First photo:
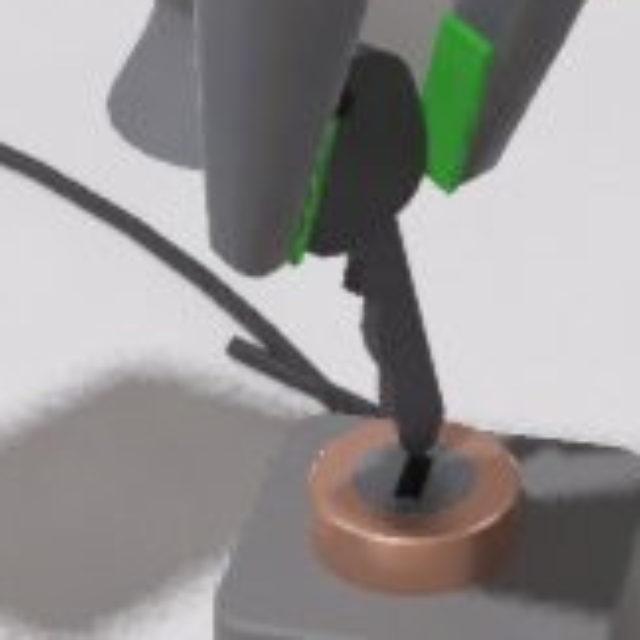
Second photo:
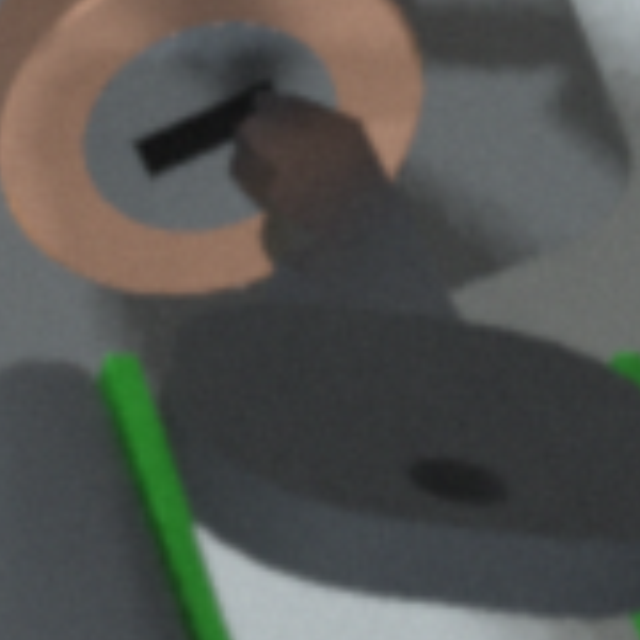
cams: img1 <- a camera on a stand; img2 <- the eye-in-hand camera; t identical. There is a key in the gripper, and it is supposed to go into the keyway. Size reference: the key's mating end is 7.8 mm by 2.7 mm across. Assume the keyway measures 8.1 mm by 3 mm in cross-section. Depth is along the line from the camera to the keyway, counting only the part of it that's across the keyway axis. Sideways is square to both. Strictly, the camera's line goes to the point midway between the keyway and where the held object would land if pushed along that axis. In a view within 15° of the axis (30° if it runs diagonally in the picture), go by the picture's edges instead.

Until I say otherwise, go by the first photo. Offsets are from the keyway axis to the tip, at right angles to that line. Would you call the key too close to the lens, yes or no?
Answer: No
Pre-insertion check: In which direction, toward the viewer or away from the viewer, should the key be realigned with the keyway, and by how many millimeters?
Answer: Toward the viewer, 3.1 mm
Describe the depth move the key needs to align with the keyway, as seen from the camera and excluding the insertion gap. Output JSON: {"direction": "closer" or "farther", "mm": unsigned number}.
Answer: {"direction": "closer", "mm": 3.1}
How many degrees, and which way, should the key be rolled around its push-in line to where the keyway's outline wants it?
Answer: 33° counterclockwise.
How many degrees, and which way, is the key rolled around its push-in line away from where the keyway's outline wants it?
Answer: 33° clockwise.
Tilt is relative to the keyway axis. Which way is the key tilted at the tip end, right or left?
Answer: Right
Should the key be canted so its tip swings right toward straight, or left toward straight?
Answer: Left
